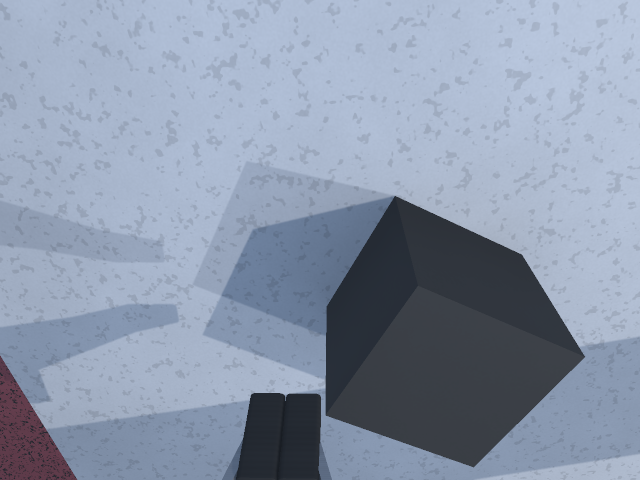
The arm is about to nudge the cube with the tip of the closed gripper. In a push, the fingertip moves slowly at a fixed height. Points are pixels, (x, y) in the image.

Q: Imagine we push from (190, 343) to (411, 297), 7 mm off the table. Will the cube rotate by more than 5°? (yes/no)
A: yes
